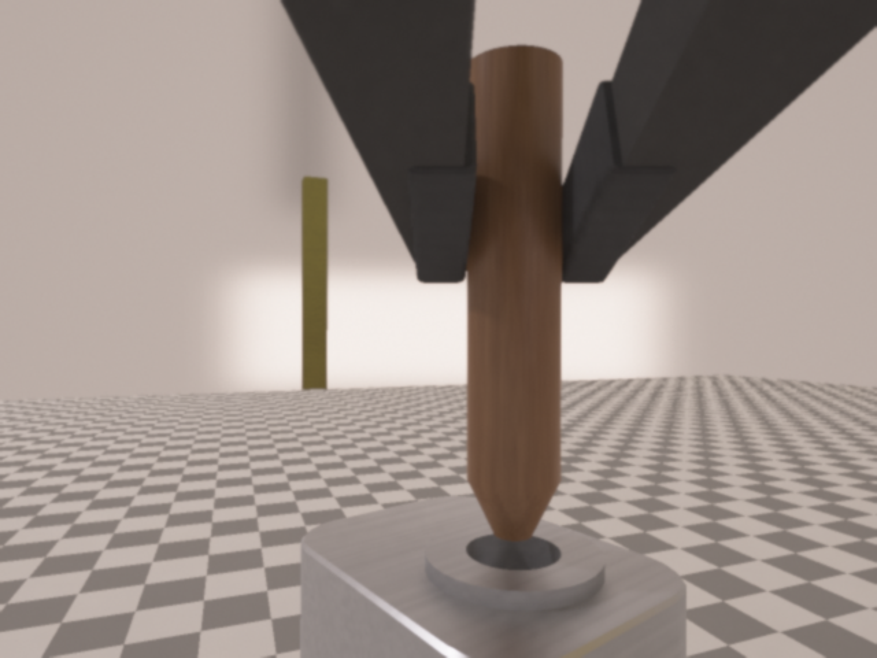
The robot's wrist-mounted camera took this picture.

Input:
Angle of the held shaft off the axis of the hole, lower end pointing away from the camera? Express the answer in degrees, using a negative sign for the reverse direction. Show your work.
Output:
If it were straight, the held shaft would be seen about 70° from end-on
It's seen about 68° from end-on
Its top leans 70 - 68 = 2° closer to the camera, so its lower end points farther from the camera
Answer: 2
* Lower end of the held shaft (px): [512, 533]
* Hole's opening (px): [513, 550]
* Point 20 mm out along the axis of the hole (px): [512, 417]
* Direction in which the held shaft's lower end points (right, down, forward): [0.00, 1.00, 0.03]
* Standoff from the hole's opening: 2.5 mm
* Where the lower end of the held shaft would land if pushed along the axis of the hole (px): [512, 549]
